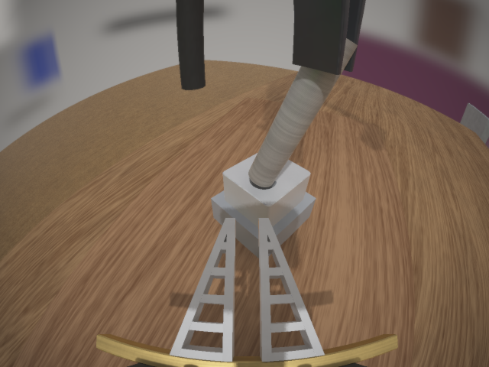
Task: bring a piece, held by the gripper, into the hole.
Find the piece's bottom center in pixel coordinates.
(261, 176)
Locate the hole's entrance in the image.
(263, 180)
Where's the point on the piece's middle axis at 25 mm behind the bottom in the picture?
(277, 148)
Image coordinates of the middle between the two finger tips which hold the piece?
(324, 67)
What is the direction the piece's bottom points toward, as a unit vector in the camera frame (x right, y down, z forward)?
[-0.32, 0.63, 0.71]
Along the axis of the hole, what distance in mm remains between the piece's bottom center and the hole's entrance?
5.5 mm
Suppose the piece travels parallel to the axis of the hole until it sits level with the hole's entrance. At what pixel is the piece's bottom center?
(260, 182)
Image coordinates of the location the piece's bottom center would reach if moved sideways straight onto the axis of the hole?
(263, 173)
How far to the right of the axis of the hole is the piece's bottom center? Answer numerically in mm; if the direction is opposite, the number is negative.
-1.4
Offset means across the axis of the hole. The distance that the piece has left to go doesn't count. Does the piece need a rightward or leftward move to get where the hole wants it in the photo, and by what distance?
Rightward, 1.4 mm
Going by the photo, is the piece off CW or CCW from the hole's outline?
It's off 5° CCW.
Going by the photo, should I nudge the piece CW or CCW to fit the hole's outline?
Nudge it 5° CW.
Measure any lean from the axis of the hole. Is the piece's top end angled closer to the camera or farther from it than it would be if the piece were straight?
It's angled closer to the camera.
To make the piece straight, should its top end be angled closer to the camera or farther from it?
It should be angled farther from the camera.
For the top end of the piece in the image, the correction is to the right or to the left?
left
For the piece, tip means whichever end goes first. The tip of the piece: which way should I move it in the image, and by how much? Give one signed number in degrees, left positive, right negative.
-18°
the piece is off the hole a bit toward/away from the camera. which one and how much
toward, 2.9 mm
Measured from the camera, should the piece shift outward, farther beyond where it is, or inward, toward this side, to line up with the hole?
Outward
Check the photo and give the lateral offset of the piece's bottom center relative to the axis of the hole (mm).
3.2 mm
